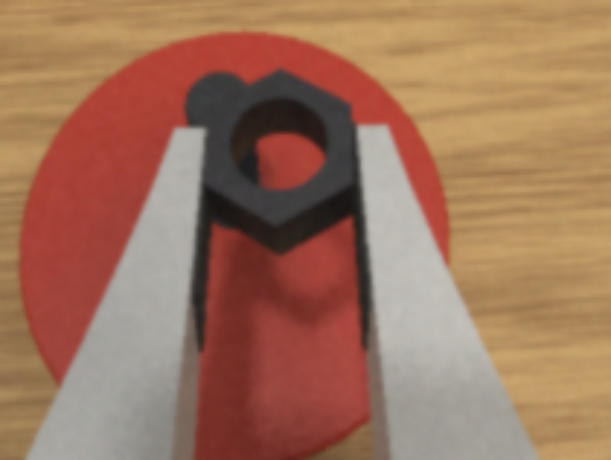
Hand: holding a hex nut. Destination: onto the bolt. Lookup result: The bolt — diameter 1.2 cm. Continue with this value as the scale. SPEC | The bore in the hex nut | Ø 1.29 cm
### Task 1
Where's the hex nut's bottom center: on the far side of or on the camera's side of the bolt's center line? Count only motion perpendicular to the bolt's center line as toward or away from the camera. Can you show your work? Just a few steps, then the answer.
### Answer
Bottom at (283, 176), bolt at (218, 101)
Gap along the axis ≈ 17.3 mm
Pushed straight on, it lands at (284, 220)
Its miss has a component of 125.5 px towards the camera
Scale that way ≈ 6.05 px/mm
Offset = 125.5 / 6.05 = 20.7 mm
Answer: camera's side
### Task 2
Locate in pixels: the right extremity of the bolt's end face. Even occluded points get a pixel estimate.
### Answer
(253, 97)
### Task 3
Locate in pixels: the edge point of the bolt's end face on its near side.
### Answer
(221, 134)
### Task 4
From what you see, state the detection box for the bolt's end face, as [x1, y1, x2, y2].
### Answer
[184, 70, 253, 134]
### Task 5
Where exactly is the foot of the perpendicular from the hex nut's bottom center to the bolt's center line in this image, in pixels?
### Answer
(211, 50)
